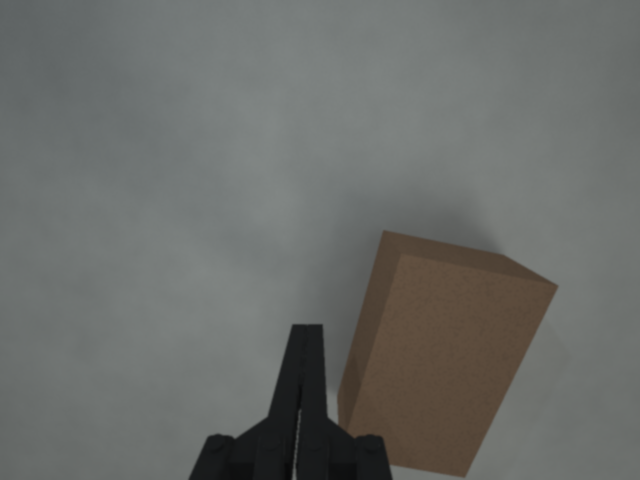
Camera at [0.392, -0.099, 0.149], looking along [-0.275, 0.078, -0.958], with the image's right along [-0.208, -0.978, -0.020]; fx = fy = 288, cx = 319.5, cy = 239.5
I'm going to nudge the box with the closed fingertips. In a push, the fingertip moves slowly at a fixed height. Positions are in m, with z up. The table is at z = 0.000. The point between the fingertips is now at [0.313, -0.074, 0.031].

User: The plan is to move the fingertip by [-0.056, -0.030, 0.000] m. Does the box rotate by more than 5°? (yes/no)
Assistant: yes
